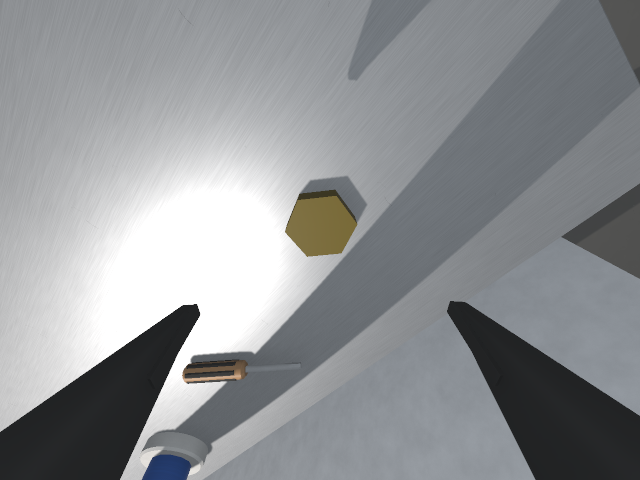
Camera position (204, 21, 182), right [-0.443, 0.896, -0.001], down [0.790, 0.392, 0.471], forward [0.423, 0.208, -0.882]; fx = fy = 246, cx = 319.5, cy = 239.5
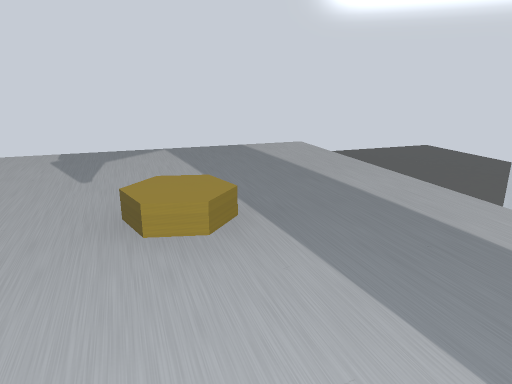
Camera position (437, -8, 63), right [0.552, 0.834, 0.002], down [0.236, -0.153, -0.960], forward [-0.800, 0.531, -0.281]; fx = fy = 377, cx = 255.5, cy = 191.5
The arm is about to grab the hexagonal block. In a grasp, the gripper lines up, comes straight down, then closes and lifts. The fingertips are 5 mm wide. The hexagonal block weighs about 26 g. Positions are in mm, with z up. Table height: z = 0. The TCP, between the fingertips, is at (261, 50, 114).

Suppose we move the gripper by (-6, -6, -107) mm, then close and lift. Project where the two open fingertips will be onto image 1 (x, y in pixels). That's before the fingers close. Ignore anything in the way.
(256, 196) and (380, 194)

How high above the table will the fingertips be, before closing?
7 mm

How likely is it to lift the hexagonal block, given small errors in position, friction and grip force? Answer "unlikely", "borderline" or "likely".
borderline
